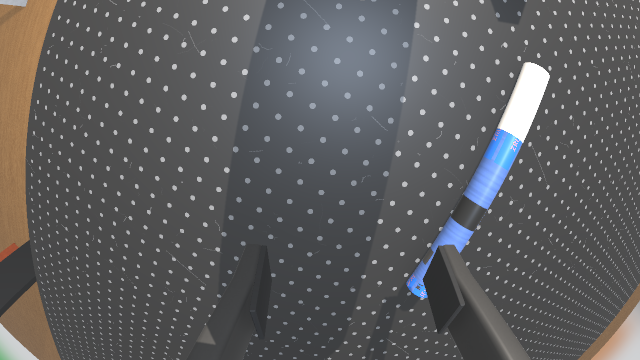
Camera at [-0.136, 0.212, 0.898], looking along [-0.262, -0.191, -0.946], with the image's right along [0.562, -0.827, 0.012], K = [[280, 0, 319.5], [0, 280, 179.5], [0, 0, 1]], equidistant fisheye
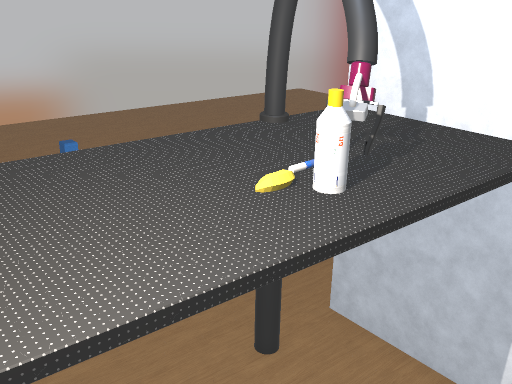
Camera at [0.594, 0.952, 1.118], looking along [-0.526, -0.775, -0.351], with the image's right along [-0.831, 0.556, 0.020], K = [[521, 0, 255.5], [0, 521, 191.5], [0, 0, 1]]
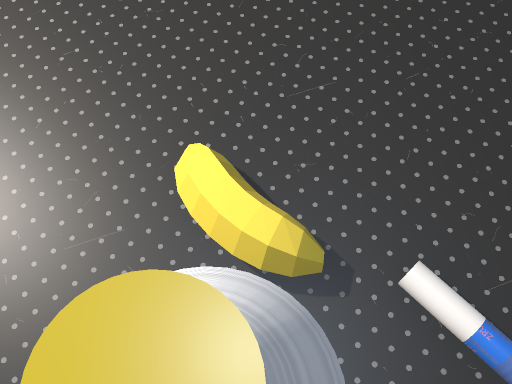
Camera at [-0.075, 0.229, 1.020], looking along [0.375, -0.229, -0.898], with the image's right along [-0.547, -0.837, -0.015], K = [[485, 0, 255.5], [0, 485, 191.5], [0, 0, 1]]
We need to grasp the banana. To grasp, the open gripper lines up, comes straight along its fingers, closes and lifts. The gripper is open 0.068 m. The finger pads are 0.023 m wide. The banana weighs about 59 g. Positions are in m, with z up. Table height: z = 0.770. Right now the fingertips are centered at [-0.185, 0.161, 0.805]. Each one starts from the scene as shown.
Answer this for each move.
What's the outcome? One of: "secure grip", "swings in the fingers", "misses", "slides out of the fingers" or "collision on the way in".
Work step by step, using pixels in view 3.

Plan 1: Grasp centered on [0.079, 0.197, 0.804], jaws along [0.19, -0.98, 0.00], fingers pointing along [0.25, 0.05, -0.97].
Open fingertips: [102, 163] and [201, 88]
Their height above the table: 0.034 m
Way in: clear.
Between the pads: nothing. They close 0.016 m to the side of it.
Answer: misses

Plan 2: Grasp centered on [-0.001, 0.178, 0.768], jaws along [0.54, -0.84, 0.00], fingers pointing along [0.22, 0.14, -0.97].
Open fingertips: [240, 303] and [290, 195]
Their height above the table: -0.002 m
Way in: a finger hits the bottle at [280, 288].
Answer: collision on the way in
